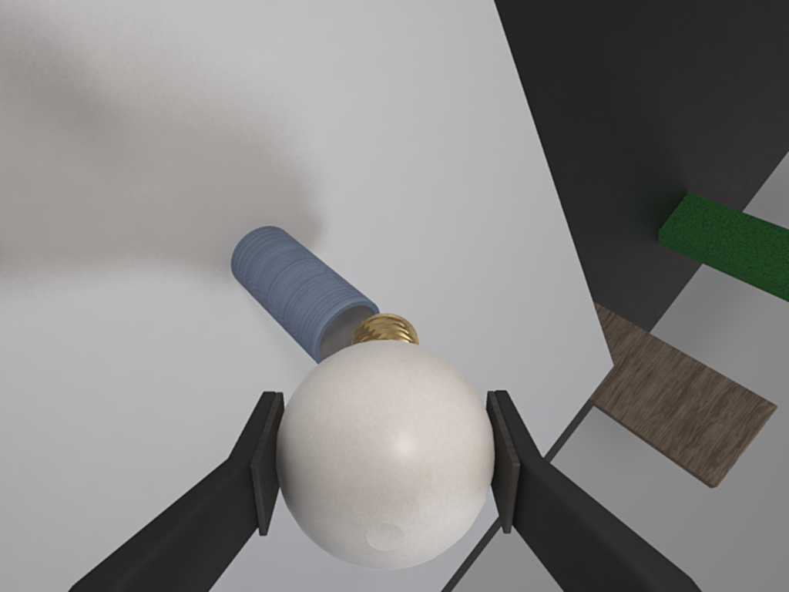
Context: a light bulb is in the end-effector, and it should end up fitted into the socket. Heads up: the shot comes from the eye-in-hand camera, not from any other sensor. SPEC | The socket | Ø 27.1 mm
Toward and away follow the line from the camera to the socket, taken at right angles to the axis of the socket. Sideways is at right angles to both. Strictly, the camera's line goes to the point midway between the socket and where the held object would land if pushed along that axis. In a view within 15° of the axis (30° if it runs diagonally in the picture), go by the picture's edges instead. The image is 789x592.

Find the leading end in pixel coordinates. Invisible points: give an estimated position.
(385, 341)
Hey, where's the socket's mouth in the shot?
(348, 335)
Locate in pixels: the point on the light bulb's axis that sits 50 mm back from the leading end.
(385, 425)
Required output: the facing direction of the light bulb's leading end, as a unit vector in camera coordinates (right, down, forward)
[-0.02, -0.39, 0.92]
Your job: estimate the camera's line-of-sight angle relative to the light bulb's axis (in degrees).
28°
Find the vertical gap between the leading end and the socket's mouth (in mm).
11 mm
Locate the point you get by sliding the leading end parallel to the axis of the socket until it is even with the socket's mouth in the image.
(368, 326)
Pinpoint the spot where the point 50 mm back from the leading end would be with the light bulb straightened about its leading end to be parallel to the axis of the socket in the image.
(484, 427)
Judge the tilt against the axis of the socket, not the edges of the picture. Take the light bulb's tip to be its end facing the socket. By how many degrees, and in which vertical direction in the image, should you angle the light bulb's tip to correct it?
22° down
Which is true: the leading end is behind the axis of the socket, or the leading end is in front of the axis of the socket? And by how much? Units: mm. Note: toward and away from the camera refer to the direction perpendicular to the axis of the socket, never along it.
Behind, 6 mm
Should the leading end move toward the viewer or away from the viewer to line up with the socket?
Toward
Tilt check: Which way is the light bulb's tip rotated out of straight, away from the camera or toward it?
The tip is rotated 38° away from the camera.
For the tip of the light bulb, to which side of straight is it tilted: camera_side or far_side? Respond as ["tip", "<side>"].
["tip", "far_side"]
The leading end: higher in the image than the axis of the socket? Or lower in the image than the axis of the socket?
Higher
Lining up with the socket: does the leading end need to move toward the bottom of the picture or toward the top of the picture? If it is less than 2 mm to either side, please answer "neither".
Down
